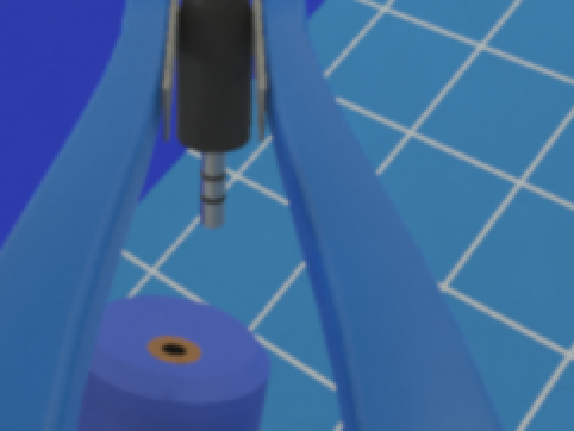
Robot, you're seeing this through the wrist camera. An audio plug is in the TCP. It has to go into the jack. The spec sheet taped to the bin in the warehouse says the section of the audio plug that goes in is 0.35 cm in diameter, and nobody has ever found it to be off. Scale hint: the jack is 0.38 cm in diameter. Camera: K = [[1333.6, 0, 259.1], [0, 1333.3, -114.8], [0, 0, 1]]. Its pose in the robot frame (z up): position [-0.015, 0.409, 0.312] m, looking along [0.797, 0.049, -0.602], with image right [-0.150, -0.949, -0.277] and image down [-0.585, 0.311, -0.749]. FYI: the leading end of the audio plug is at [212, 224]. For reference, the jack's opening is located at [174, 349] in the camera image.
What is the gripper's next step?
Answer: Swing the audio plug's rear end 8 degrees to the right and 11 degrees away from the viewer, pivoting on its tip. Shift the audio plug 2.4 mm to the left and 3.7 mm away from the viewer. Then guide it straight in.
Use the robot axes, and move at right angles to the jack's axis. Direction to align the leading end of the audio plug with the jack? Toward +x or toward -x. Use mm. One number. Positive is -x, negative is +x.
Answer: -3.7
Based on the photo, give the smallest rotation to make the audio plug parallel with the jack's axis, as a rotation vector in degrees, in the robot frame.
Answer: [9, 10, 0]
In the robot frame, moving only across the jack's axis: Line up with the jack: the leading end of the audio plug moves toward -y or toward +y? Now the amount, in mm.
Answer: 2.1 mm +y
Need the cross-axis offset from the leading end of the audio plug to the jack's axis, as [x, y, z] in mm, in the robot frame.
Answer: [3.7, 2.1, -0.9]
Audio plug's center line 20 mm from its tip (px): [214, 95]
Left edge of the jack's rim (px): [161, 347]
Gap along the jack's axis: 21.0 mm
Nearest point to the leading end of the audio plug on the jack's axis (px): [197, 212]
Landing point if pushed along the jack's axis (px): [188, 364]
